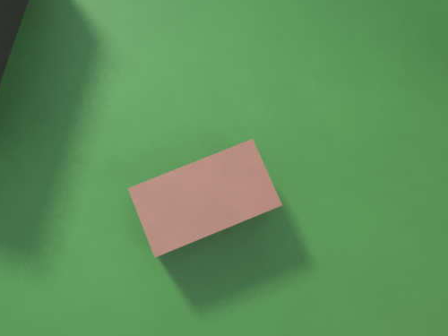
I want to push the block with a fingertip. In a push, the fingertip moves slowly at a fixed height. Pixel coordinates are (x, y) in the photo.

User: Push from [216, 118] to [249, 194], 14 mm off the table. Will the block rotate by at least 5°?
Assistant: Yes
